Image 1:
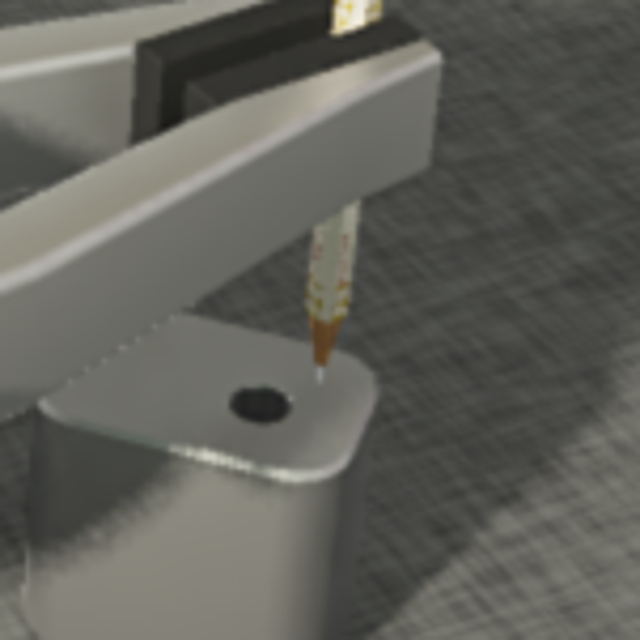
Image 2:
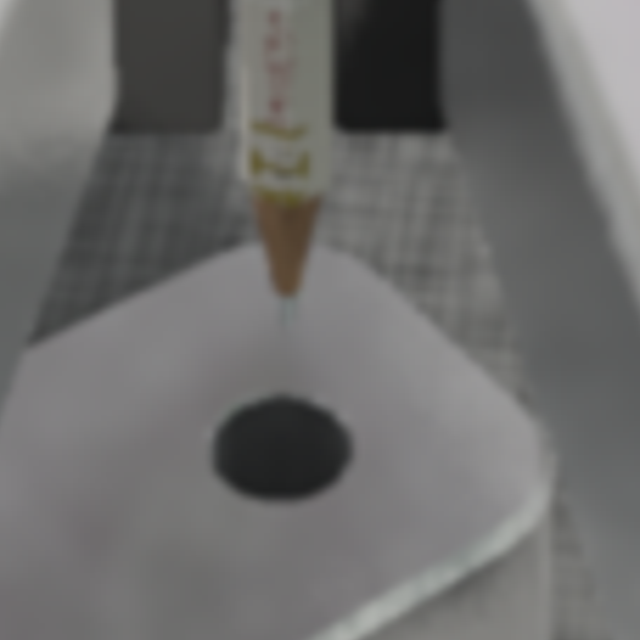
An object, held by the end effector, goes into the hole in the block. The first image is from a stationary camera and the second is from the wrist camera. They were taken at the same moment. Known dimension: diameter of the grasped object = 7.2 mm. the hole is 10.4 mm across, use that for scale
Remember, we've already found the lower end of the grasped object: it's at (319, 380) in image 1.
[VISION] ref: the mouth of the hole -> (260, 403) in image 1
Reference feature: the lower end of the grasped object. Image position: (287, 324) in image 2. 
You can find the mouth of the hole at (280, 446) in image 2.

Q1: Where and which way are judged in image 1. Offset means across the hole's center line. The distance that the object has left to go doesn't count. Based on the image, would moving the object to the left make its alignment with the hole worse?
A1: No
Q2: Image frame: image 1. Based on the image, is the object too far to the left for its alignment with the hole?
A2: No
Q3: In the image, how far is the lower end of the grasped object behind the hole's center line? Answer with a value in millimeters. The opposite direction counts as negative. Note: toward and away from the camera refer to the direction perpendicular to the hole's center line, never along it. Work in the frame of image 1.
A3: 8
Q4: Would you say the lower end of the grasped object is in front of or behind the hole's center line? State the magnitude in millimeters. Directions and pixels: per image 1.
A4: Behind, 8 mm
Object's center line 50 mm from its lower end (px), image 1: (345, 131)
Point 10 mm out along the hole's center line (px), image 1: (264, 355)
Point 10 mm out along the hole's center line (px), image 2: (279, 341)
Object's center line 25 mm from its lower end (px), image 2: (285, 62)
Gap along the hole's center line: 0 mm
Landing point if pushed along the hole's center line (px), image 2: (287, 325)
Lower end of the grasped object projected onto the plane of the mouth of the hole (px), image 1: (319, 381)
